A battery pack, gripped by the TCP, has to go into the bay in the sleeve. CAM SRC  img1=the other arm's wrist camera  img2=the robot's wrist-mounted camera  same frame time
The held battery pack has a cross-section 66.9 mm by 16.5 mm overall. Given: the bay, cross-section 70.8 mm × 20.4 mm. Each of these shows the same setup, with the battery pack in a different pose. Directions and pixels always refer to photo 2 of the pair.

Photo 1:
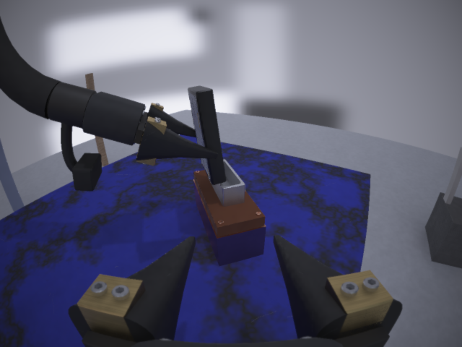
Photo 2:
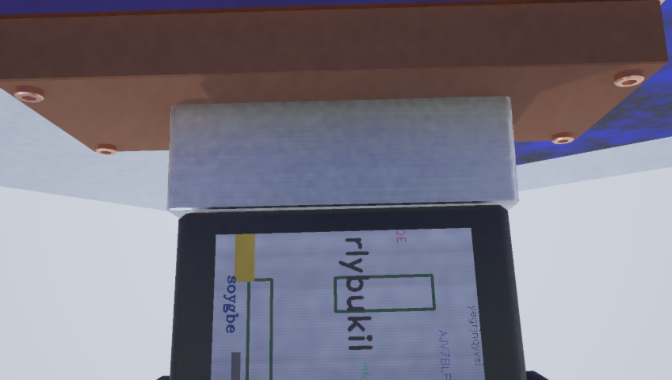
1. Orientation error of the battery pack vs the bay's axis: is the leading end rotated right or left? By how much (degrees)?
0°
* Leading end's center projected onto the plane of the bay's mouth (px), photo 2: (342, 205)

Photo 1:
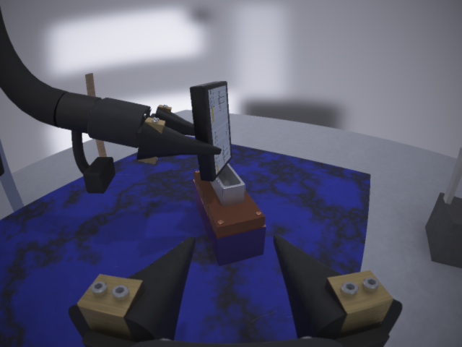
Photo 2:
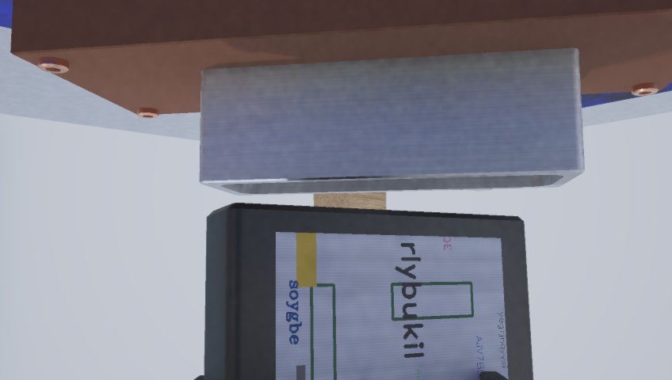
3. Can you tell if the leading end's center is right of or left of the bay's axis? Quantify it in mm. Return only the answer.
2.5 mm left
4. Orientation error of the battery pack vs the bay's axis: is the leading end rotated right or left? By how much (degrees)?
0°
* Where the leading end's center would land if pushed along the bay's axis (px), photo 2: (375, 181)
